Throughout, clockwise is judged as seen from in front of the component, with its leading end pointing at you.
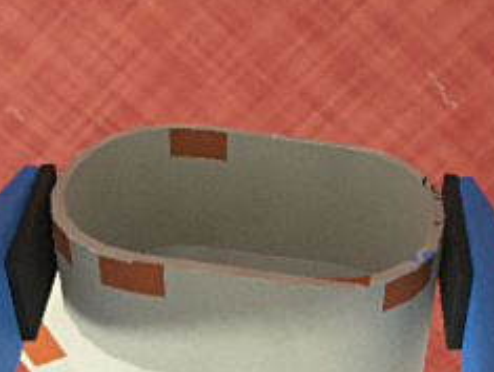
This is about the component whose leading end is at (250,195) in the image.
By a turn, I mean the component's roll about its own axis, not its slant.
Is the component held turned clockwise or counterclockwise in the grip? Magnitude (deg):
8.9° clockwise
